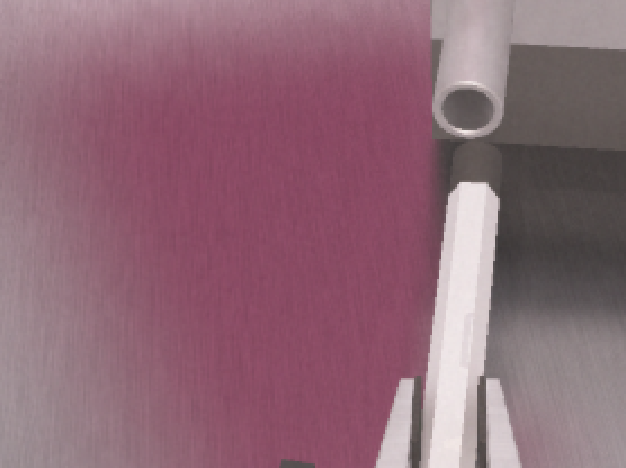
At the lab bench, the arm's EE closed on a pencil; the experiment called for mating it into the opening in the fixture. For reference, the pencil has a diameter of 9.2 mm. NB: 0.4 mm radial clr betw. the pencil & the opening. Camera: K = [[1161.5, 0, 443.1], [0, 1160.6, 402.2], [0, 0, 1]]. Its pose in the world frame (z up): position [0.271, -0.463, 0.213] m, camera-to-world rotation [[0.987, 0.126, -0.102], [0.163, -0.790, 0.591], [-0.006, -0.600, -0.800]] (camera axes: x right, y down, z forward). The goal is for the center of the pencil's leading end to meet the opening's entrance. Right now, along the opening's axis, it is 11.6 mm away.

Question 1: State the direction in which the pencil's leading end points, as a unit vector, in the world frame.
[-0.07, 0.99, 0.09]
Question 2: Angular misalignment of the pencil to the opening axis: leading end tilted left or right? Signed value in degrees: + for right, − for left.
-1
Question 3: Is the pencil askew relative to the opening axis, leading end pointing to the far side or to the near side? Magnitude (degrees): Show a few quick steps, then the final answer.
If it were straight, the pencil would be seen about 41° from end-on
It's seen about 46° from end-on
Its tail end leans 46 - 41 = 5° to the far side, so its leading end points to the near side
So: Near side, 5 degrees
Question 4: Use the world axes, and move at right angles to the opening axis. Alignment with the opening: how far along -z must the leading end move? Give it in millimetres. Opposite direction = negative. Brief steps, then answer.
Move right ≈ -3.0 mm, along [0.99, 0.06, -0.09]
Move to the far side ≈ -0.1 mm, along [-0.09, -0.01, -1.00]
z: -3.0 × -0.09 + -0.1 × -1.0 = 0.4 mm
So: -0.4
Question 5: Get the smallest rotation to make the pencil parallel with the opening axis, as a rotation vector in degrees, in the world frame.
[-5, 0, 0]
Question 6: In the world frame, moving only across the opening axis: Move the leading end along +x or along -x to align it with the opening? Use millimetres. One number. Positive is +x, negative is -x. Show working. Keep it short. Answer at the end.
Move right ≈ -3.0 mm, along [0.99, 0.06, -0.09]
Move to the far side ≈ -0.1 mm, along [-0.09, -0.01, -1.00]
x: -3.0 × 0.99 + -0.1 × -0.09 = -3.0 mm
So: -3.0
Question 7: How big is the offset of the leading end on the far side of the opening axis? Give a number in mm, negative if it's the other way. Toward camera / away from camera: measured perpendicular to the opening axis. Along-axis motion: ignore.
0.1
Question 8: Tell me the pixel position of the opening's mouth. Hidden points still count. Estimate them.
(467, 111)
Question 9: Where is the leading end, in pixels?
(478, 154)
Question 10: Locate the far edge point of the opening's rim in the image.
(465, 132)
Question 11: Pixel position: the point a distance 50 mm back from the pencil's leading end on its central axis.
(454, 381)
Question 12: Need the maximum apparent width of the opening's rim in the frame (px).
52 px
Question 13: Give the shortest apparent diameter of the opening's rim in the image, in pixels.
42 px
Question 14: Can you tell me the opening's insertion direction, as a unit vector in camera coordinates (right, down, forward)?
[0.10, -0.80, 0.60]
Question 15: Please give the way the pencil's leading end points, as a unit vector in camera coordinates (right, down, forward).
[0.09, -0.85, 0.52]
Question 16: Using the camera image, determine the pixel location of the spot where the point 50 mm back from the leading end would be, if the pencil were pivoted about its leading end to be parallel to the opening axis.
(452, 364)
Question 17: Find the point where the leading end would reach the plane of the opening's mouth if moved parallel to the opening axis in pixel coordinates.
(483, 114)
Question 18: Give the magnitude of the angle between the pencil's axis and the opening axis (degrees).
5 degrees
